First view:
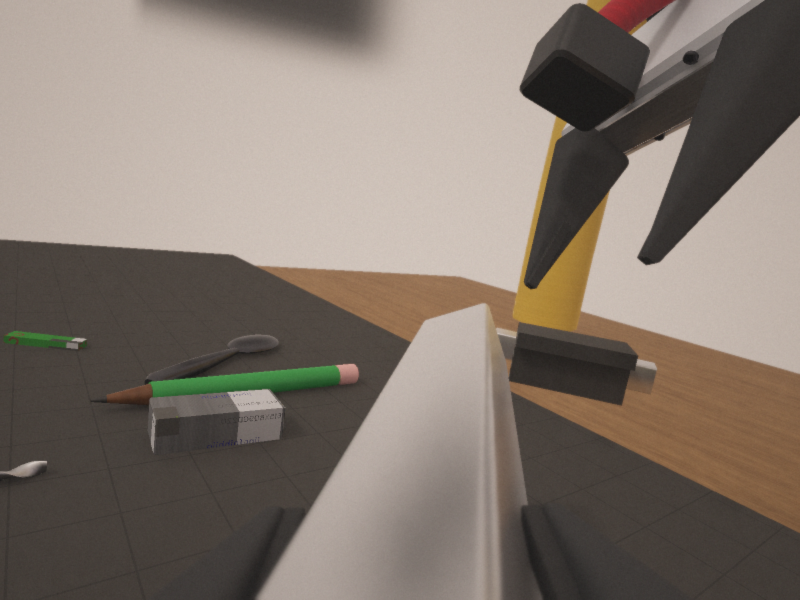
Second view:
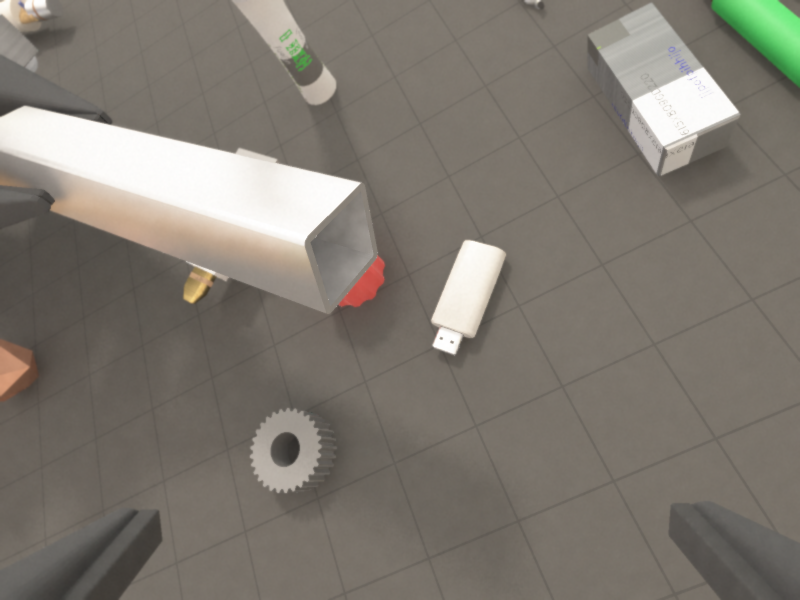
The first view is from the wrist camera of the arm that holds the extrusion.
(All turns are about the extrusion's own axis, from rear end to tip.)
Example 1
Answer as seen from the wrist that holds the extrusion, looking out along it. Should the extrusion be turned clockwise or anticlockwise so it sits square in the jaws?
Clockwise
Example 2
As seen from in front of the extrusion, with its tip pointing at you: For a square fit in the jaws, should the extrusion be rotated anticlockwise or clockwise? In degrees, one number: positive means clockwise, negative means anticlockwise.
-17
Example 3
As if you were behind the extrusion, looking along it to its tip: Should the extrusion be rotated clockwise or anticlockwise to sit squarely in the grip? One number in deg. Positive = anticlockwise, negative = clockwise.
-17
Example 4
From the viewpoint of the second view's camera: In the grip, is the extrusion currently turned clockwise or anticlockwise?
Clockwise
